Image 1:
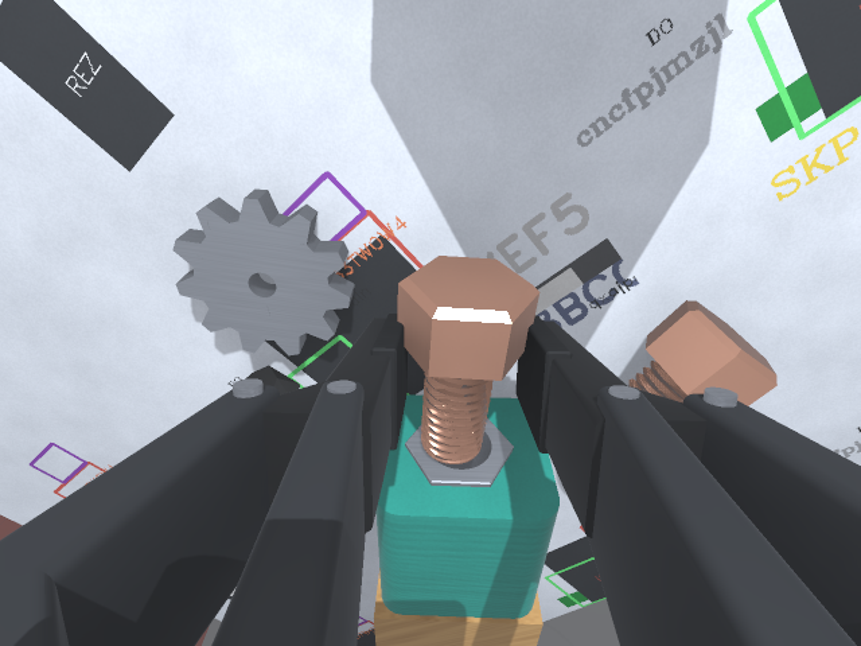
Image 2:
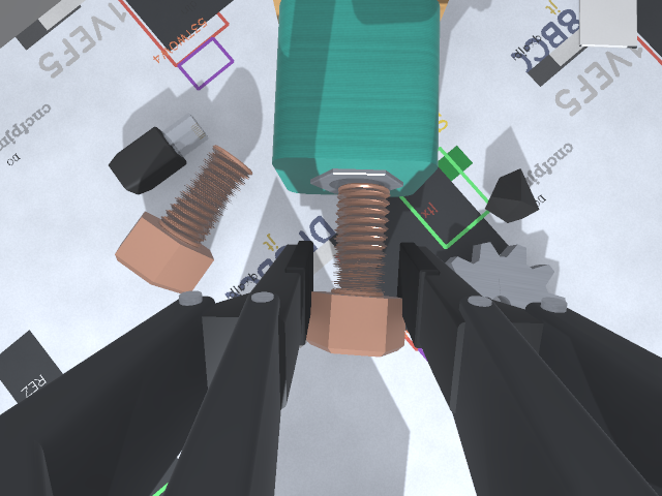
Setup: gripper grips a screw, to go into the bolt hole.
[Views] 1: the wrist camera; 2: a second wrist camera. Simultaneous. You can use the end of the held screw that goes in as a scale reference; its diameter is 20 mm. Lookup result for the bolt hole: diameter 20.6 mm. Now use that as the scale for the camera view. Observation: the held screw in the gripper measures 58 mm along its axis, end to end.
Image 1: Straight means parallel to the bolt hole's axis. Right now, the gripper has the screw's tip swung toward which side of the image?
Left

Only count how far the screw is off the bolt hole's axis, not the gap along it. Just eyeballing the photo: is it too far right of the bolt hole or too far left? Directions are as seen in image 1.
It's too far left.

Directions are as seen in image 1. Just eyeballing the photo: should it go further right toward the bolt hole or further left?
It should go further right.

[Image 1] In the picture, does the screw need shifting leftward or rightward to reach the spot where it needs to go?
It needs shifting rightward.
